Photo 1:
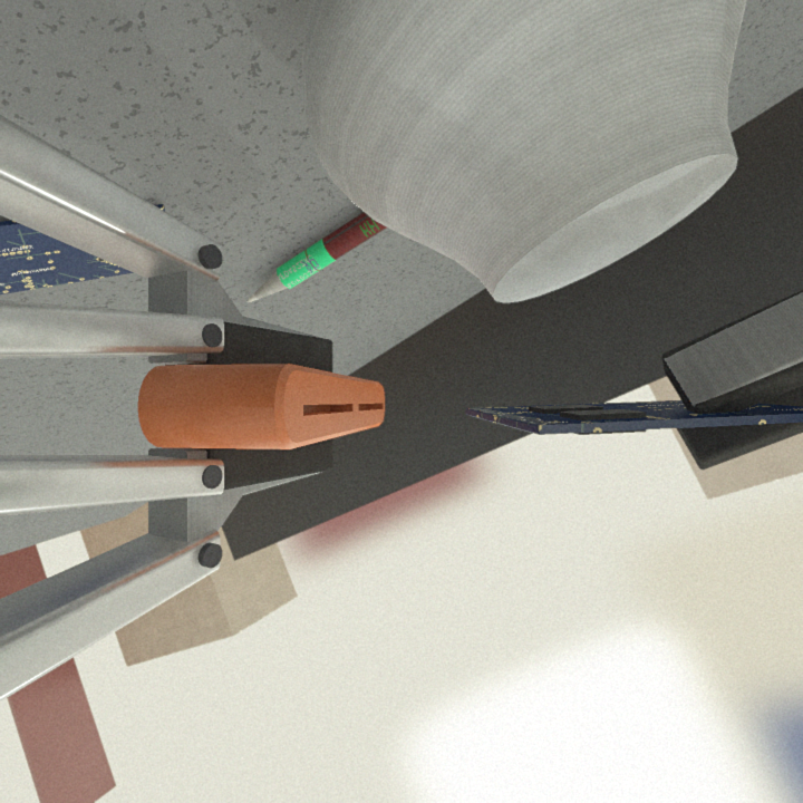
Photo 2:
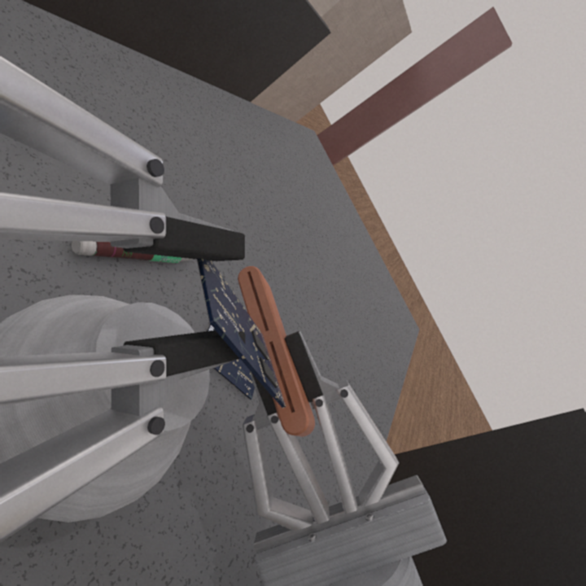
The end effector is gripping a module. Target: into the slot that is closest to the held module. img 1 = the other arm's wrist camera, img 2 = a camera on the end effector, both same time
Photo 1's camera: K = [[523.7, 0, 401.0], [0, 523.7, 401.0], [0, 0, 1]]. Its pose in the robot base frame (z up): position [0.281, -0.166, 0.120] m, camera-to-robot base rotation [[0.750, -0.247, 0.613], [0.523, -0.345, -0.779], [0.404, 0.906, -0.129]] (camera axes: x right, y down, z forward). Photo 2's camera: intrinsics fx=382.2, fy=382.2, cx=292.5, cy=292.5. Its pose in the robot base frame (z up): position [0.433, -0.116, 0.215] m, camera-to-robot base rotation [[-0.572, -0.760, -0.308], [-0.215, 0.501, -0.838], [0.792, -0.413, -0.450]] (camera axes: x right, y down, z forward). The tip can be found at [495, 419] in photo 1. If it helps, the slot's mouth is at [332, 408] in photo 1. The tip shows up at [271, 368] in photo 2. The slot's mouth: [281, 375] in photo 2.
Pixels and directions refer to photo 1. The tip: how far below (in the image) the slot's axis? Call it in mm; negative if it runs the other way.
2.1

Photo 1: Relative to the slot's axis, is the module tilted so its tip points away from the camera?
No

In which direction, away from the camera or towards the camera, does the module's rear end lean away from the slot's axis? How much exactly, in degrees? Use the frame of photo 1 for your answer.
18 deg away

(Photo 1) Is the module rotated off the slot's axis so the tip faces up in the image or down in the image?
Down

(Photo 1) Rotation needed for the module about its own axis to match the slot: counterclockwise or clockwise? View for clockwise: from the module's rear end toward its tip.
Clockwise

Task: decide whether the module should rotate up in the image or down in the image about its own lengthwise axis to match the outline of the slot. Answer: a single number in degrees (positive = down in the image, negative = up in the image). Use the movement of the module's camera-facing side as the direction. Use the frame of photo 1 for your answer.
-4

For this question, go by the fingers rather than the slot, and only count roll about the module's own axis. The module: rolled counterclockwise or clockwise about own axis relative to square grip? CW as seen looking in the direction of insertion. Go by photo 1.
Counterclockwise

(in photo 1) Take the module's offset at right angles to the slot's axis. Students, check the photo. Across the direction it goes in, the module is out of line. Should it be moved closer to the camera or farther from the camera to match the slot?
Farther

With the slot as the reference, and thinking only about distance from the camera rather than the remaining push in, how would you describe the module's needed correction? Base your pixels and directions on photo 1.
Further from the camera
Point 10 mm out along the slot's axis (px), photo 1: [377, 408]
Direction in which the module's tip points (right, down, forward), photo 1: [-0.98, 0.03, -0.18]
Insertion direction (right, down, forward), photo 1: [-0.99, 0.00, 0.13]
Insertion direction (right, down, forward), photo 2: [0.18, 0.36, 0.91]
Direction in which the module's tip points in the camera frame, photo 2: [0.30, 0.60, 0.74]
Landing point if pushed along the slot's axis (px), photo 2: [287, 380]
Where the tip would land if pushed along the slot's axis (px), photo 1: [327, 418]
